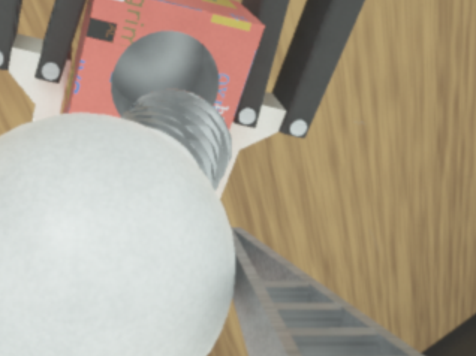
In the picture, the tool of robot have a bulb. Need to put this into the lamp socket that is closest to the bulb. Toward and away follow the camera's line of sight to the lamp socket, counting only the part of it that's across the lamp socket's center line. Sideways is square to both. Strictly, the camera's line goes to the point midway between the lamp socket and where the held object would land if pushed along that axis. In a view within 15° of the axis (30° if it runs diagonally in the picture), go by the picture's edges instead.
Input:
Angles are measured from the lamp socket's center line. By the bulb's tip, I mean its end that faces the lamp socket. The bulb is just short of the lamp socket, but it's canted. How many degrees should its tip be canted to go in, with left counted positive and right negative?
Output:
+21°

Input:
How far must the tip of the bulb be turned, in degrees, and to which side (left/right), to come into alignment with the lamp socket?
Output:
21 degrees, left

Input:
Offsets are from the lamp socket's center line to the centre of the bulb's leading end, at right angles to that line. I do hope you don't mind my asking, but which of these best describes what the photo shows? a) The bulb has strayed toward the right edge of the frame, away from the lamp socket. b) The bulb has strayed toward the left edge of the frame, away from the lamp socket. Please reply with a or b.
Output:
b

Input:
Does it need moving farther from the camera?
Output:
No.

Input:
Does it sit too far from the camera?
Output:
Yes.

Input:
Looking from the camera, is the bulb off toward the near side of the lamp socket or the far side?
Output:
Far side
